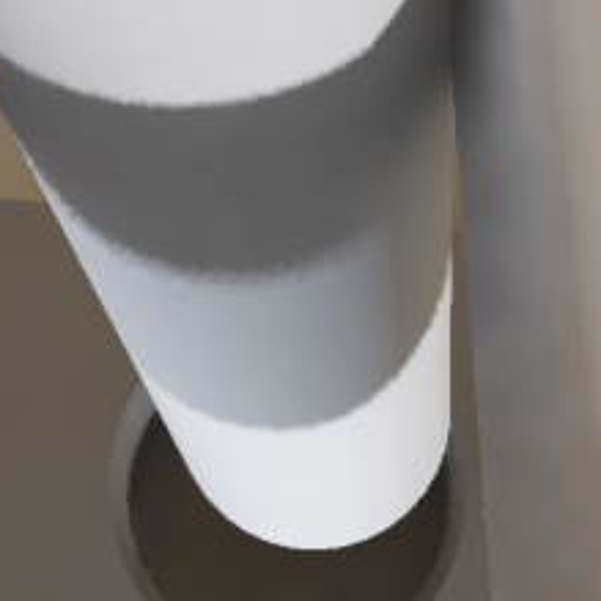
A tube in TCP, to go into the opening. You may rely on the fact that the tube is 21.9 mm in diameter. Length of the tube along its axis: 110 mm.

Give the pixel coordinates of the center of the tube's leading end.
(311, 403)

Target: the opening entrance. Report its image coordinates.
(286, 479)

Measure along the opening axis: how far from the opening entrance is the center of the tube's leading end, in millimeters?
Unclear when looking along the axis: roughly 1 to 17 mm. A look from the side would settle it.

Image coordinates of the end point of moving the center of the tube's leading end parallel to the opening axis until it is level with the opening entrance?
(313, 428)

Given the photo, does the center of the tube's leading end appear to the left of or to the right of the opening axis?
Right

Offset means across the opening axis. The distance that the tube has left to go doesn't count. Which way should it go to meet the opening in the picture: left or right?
Left

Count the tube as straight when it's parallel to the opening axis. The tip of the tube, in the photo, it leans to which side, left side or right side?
right

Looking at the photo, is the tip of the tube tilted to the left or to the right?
To the right.

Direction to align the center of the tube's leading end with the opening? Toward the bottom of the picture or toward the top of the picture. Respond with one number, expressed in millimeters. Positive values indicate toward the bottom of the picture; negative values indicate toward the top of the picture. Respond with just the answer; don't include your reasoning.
4

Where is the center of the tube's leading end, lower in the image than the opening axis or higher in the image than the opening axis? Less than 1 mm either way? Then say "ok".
Higher

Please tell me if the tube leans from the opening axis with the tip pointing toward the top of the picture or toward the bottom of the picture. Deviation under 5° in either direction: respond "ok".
ok

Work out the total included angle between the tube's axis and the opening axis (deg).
2.7
